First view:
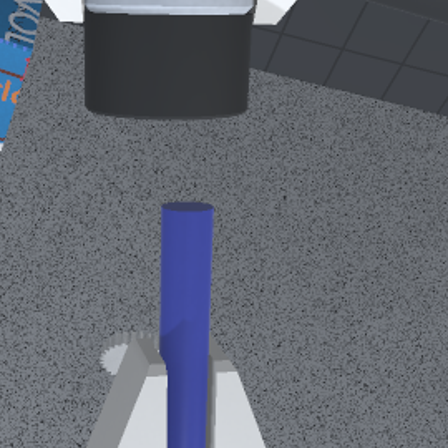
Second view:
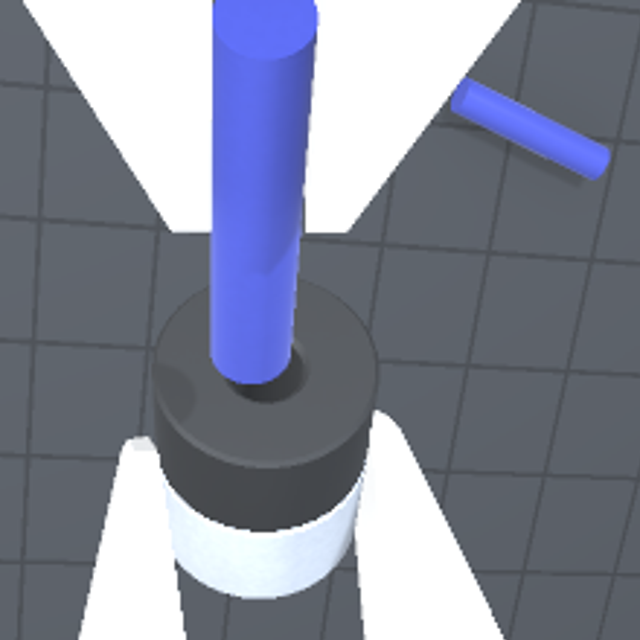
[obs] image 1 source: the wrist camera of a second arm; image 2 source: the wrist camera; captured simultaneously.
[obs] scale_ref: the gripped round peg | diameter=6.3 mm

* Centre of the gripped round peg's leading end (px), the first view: (187, 206)
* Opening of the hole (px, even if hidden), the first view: (166, 110)
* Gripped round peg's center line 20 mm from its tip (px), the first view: (183, 363)
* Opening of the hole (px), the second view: (265, 366)
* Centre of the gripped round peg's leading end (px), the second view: (250, 349)
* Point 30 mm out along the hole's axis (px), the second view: (281, 96)
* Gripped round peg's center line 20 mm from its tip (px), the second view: (258, 168)
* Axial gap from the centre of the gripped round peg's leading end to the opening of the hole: 10.4 mm
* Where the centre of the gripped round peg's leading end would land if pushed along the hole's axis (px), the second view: (247, 425)
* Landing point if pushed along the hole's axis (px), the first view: (190, 116)
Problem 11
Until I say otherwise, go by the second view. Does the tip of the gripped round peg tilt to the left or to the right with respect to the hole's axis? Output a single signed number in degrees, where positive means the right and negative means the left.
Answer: -0.1
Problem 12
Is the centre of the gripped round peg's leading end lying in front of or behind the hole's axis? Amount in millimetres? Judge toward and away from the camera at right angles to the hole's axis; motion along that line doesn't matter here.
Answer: In front, 6.0 mm
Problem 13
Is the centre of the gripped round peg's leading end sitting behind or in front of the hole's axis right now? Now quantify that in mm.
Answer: In front, 6.0 mm
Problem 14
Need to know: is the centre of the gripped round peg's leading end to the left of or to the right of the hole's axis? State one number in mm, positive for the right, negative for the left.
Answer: -1.3
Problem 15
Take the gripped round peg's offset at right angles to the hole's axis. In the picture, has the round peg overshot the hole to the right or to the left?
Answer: It has overshot to the left.
